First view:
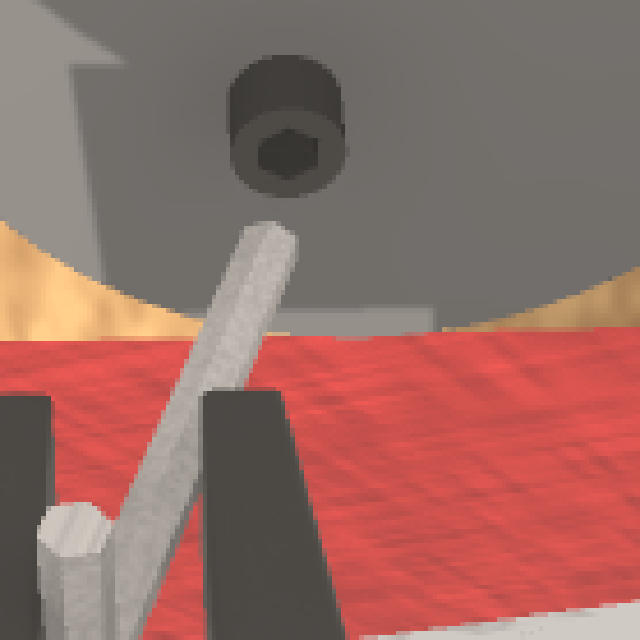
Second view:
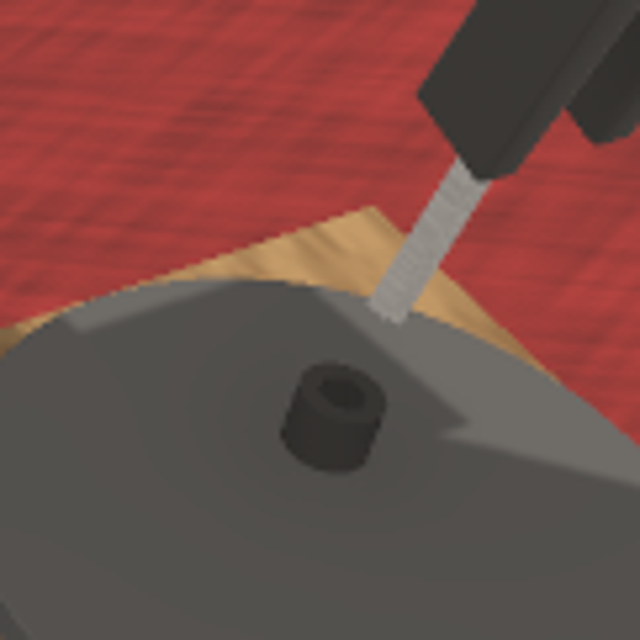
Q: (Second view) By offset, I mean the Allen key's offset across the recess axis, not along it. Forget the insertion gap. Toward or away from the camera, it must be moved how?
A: Toward the camera

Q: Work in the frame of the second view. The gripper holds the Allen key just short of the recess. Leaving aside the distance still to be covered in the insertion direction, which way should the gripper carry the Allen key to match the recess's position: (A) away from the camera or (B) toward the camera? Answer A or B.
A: B

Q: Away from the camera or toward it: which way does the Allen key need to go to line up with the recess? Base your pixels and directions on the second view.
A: toward

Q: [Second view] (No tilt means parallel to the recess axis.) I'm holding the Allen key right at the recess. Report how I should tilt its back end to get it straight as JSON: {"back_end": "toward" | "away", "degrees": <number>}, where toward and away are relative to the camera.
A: {"back_end": "toward", "degrees": 16}

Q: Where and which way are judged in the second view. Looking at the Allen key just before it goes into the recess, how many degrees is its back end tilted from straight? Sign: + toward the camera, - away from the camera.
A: -16°

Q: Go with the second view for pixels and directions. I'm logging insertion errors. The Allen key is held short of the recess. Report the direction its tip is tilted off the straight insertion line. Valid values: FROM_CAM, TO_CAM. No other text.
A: TO_CAM

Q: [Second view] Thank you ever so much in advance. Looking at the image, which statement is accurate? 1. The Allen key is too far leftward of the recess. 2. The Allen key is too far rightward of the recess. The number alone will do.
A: 2

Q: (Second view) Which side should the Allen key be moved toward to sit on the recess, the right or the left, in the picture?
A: left

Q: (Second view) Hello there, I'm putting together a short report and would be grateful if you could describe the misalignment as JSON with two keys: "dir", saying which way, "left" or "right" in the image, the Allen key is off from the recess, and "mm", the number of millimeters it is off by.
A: {"dir": "right", "mm": 0.9}

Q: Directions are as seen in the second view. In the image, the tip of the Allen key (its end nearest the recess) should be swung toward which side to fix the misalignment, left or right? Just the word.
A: right

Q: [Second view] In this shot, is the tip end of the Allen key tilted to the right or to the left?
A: It's tilted to the left.

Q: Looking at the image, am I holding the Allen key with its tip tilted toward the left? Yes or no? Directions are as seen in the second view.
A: Yes
